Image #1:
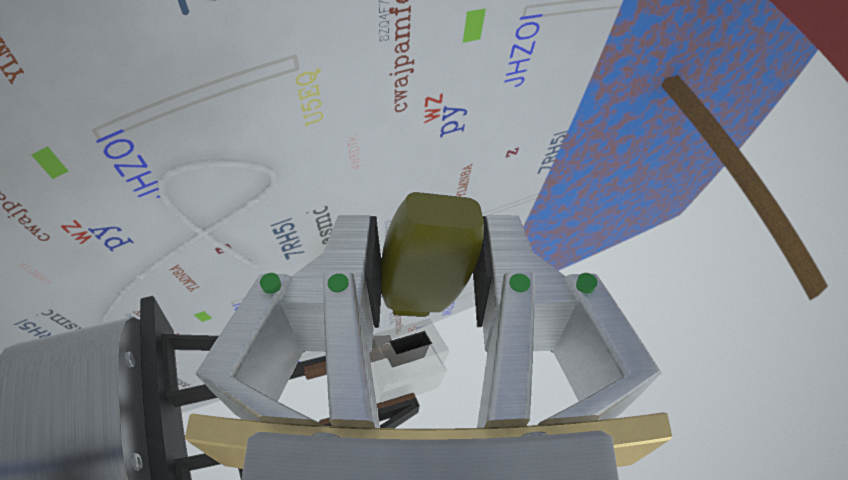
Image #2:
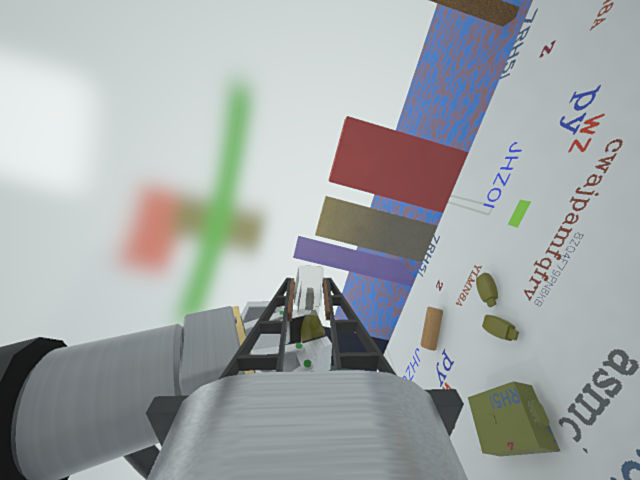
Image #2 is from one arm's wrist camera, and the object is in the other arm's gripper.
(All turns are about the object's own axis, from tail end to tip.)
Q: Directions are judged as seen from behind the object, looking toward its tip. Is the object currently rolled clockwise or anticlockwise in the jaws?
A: anticlockwise
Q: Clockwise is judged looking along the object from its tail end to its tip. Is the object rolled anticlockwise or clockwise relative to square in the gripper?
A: anticlockwise
